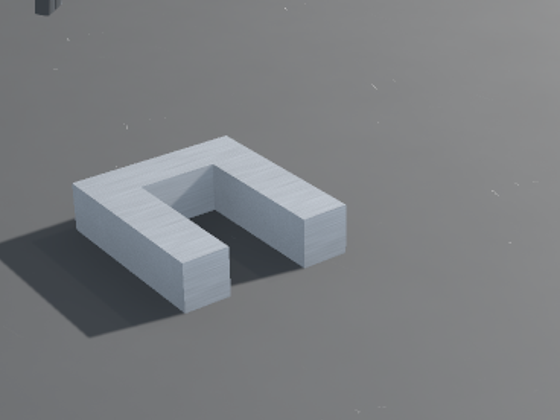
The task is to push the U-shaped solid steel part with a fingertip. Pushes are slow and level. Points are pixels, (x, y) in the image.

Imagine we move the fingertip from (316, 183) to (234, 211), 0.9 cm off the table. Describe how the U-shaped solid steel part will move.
It slides along with almost no turn.
